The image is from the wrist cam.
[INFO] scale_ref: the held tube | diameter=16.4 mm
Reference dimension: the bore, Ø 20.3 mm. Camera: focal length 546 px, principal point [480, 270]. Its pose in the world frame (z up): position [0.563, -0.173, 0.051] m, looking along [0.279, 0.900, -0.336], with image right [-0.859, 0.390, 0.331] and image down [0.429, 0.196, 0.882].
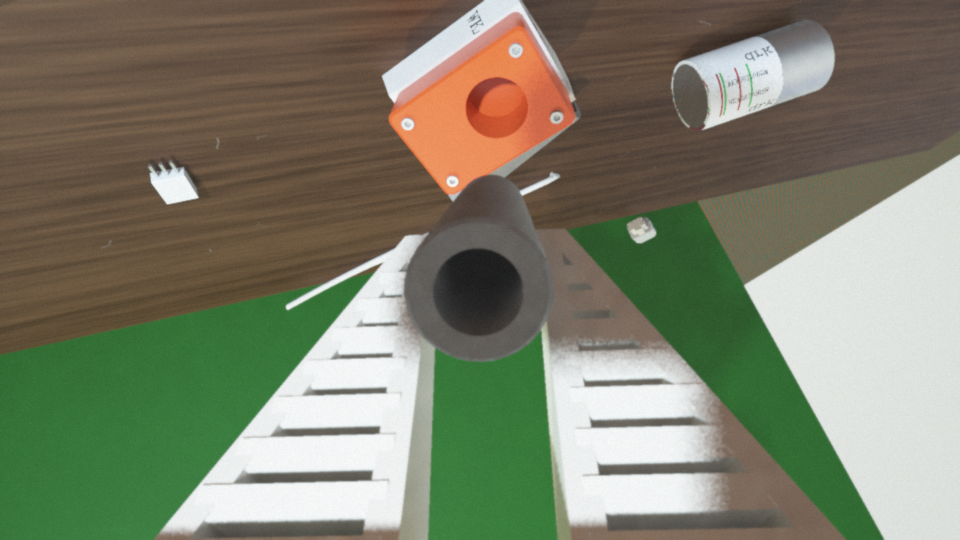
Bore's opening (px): [496, 108]
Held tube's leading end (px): [490, 209]
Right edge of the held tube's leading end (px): [524, 208]
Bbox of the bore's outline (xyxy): [465, 77, 527, 138]
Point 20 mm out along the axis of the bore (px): [497, 133]
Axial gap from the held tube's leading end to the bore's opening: 59.1 mm
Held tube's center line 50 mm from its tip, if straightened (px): [491, 361]
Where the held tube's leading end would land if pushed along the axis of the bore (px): [490, 116]
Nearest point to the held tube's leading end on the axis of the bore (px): [499, 199]
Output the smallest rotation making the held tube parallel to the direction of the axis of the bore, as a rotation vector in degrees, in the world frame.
[-21, 8, 7]
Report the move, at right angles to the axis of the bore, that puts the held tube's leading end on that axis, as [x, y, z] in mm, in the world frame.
[-3.2, -1.1, -0.7]
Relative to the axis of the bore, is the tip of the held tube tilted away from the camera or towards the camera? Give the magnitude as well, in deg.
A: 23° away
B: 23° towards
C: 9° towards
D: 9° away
A
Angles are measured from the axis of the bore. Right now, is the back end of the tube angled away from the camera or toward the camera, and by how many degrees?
Toward the camera, 23 degrees
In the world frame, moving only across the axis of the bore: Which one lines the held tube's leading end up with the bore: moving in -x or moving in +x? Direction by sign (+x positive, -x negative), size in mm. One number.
-3.2
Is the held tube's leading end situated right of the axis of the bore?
No
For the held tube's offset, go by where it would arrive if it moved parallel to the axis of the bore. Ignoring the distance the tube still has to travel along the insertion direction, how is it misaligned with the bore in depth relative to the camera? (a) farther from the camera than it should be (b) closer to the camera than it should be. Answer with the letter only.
a
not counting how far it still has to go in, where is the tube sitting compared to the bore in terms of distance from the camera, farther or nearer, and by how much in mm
farther, 2.7 mm
